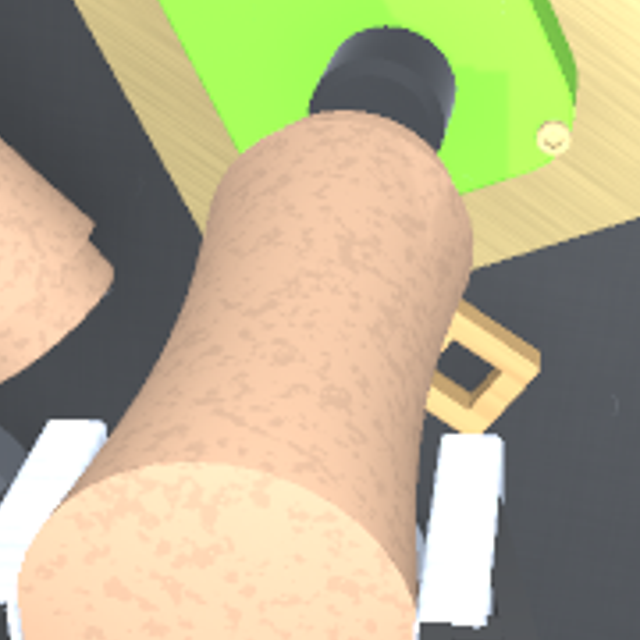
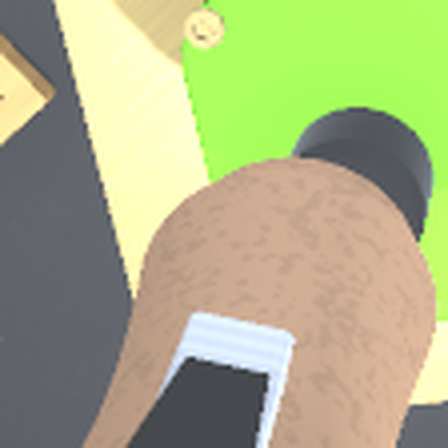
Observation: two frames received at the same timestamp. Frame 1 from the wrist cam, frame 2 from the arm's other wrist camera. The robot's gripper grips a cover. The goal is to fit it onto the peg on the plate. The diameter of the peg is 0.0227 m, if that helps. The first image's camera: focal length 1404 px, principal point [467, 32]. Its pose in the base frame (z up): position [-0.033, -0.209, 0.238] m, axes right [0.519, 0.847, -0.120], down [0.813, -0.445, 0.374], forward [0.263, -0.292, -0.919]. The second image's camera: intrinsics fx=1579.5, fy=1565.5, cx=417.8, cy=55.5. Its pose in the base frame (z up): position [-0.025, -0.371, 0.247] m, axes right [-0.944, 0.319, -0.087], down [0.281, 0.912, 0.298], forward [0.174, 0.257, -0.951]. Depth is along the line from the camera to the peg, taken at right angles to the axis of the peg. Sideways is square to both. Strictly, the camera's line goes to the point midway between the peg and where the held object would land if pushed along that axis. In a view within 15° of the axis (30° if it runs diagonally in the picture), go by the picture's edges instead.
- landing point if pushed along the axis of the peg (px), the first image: [374, 150]
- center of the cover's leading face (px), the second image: [298, 267]
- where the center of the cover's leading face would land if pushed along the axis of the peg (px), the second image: [320, 209]
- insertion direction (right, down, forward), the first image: [0.12, -0.37, 0.92]
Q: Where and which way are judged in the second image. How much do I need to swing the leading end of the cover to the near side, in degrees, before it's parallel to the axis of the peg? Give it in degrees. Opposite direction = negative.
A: -3
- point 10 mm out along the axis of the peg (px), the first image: [361, 156]
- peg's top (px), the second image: [347, 216]
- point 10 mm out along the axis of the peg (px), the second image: [337, 244]
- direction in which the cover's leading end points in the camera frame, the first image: [0.07, -0.35, 0.93]
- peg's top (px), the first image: [373, 128]
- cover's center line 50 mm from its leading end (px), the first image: [286, 411]
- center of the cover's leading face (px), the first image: [350, 209]
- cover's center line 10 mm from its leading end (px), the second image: [287, 304]
